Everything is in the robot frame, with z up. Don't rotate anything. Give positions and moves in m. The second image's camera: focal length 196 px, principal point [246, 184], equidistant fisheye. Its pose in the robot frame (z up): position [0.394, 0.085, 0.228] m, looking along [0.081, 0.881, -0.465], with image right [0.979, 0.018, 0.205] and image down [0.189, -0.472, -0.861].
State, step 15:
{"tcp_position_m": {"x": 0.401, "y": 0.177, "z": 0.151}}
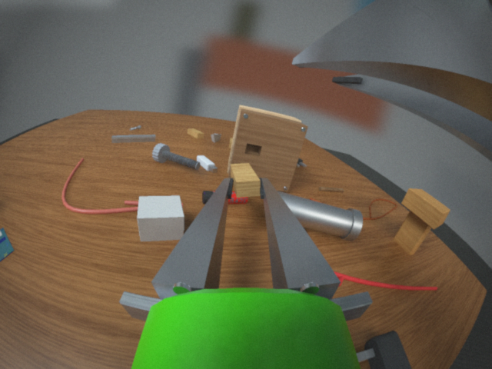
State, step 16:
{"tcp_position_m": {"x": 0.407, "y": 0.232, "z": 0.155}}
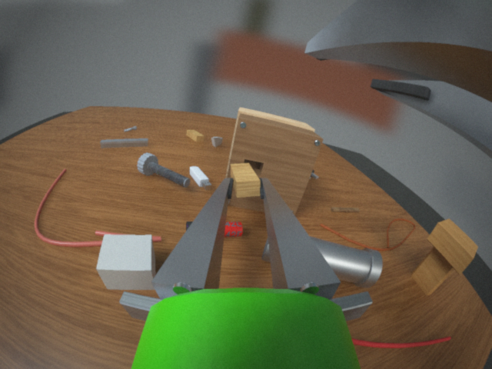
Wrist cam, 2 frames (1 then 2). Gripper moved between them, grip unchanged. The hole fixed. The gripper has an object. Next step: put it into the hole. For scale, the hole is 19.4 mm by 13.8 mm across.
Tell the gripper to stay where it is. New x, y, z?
{"x": 0.407, "y": 0.232, "z": 0.155}
